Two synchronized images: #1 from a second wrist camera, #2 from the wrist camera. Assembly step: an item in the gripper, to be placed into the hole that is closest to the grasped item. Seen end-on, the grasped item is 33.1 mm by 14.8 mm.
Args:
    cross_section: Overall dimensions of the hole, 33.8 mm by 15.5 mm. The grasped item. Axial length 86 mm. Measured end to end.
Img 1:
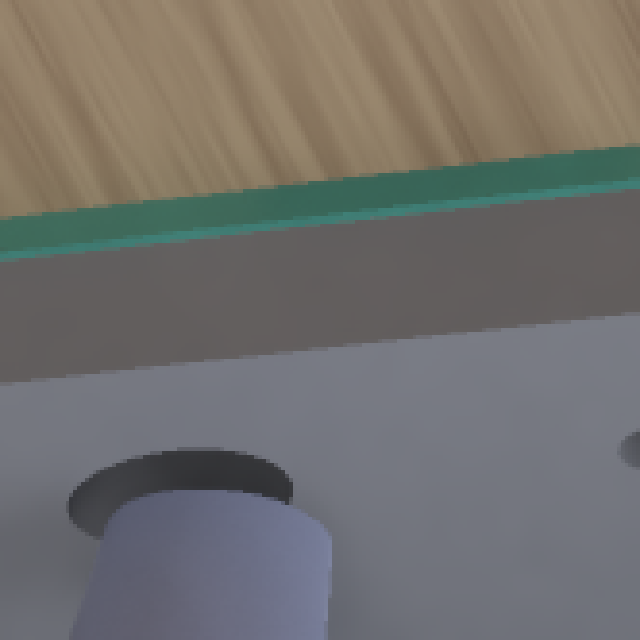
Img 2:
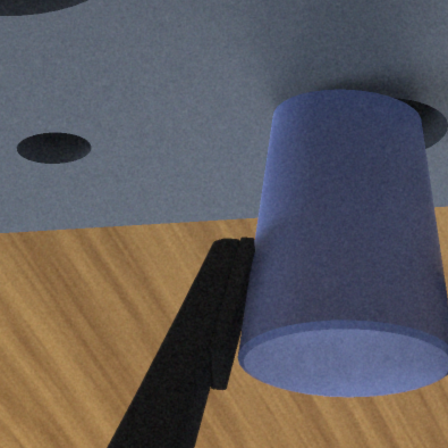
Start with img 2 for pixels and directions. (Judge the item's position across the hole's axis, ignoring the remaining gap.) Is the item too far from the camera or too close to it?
Too close to the camera, by 2.9 mm.
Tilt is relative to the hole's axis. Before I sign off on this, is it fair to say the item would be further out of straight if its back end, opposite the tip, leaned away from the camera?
Yes
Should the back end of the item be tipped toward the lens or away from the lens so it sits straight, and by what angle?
Toward the lens, 2°
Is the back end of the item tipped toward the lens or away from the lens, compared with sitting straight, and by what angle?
Away from the lens, 2°
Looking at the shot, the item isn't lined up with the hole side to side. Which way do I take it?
Right
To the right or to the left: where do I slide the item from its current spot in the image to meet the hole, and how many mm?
To the right, 6.2 mm
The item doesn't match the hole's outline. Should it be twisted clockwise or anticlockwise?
anticlockwise
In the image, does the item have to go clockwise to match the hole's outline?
No.
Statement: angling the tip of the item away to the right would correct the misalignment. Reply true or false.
true
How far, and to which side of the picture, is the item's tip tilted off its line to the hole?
4° to the left
